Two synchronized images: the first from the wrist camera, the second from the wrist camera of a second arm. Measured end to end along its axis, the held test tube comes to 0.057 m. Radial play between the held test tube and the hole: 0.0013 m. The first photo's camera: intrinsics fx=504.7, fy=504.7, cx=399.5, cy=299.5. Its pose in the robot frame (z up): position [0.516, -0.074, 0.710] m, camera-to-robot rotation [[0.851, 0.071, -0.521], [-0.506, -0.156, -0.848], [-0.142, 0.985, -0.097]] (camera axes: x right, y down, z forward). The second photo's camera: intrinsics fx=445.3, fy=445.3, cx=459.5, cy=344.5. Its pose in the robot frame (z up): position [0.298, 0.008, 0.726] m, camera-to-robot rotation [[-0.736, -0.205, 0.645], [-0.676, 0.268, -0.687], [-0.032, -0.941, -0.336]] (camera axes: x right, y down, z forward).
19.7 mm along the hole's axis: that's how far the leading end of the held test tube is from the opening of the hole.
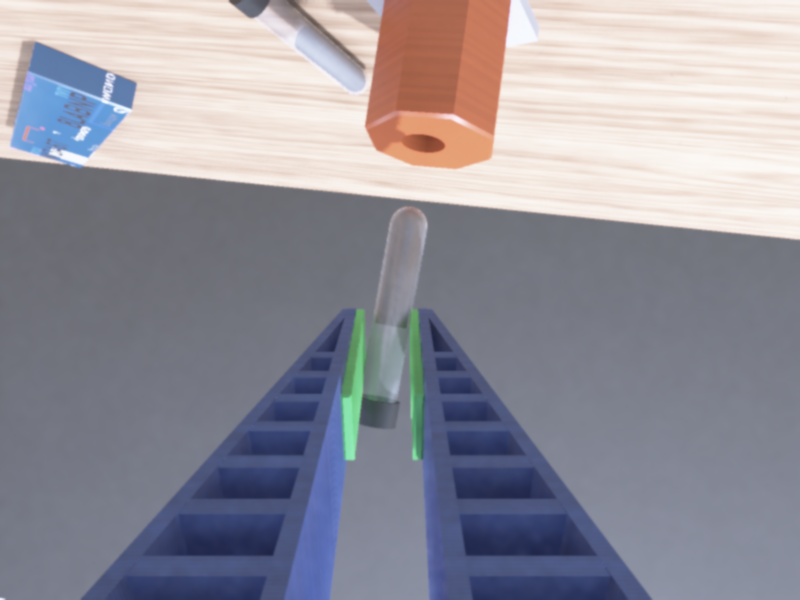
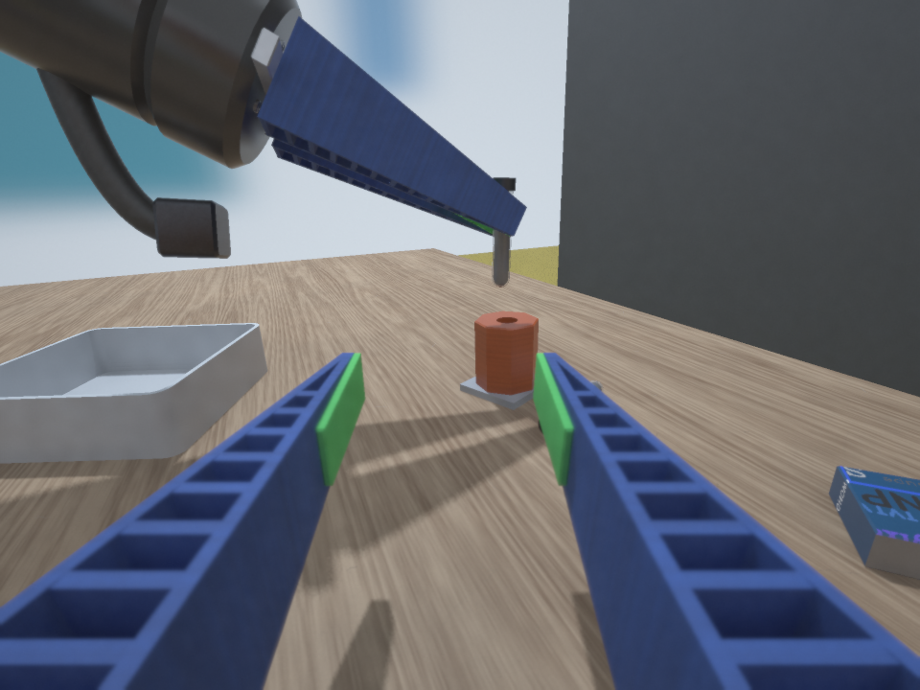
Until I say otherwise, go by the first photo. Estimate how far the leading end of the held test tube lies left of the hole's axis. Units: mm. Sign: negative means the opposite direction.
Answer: 0.6
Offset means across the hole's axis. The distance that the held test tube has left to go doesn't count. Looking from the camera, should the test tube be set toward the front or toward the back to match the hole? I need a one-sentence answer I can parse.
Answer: It should be set toward the back.
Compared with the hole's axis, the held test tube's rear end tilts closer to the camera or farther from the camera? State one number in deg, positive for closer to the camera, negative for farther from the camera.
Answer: -2
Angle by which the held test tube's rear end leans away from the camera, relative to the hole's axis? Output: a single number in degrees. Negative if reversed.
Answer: 2
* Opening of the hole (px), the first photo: [423, 143]
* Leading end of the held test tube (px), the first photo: [411, 208]
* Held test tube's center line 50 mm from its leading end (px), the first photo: [378, 396]
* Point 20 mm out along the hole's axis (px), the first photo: [413, 213]
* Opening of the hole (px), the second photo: [507, 320]
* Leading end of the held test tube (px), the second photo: [500, 287]
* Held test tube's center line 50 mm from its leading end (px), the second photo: [503, 192]
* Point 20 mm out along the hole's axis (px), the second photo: [507, 285]
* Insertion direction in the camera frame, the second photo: [0.03, 0.94, 0.34]
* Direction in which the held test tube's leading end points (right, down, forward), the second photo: [0.00, 0.93, 0.36]
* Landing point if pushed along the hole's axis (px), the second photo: [500, 321]
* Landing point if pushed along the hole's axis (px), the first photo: [422, 137]
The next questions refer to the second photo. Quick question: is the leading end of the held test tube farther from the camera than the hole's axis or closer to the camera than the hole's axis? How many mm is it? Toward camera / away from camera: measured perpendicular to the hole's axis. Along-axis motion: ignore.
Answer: Closer, 2.1 mm
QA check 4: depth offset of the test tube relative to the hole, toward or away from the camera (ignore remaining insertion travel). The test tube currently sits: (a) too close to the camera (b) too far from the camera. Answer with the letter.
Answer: a
